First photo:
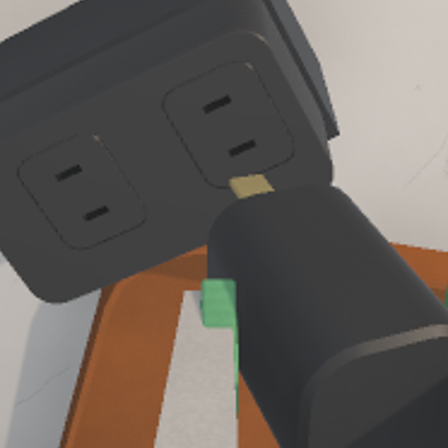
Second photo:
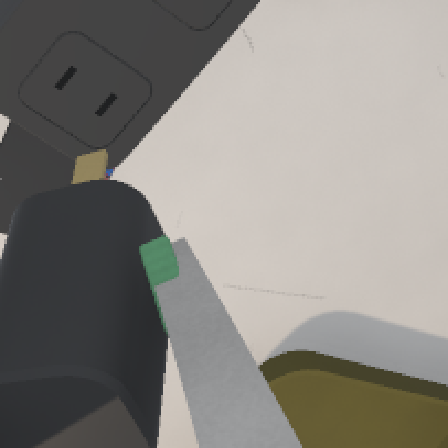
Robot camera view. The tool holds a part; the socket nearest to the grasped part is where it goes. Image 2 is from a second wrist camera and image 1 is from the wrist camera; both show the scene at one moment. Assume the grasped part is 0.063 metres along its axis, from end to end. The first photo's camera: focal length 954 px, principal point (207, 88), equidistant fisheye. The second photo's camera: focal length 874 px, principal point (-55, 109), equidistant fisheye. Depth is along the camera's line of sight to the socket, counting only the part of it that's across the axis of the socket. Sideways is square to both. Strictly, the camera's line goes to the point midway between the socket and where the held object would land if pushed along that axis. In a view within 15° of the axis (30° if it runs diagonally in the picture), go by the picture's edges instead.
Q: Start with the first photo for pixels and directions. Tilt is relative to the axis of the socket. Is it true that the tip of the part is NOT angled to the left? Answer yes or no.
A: no
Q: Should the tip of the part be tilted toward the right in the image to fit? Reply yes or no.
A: yes
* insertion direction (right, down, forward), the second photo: [0.00, -0.44, 0.90]
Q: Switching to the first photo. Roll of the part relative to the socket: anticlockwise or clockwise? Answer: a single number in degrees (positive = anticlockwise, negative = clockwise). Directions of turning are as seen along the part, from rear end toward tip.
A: -27
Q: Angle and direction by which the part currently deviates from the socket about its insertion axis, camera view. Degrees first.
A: 27° clockwise
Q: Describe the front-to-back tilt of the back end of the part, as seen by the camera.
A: Leaning toward the camera
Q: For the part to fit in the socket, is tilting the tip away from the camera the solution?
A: No
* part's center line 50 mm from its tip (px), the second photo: (71, 367)
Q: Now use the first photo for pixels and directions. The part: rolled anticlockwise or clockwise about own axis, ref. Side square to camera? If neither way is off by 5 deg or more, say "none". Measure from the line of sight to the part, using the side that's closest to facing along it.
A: clockwise
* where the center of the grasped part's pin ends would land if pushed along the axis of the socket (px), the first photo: (239, 119)
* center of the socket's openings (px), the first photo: (229, 126)
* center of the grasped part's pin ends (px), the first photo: (244, 207)
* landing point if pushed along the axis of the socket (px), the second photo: (81, 101)
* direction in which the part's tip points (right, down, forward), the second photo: [0.24, -0.58, 0.78]
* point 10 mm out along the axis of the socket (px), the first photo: (230, 148)
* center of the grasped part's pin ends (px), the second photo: (104, 177)
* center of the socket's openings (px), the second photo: (86, 91)
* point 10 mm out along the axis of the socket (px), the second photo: (92, 109)
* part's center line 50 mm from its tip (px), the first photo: (353, 366)
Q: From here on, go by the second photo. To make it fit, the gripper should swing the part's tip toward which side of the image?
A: Left
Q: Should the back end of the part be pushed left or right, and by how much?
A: Right, 17°
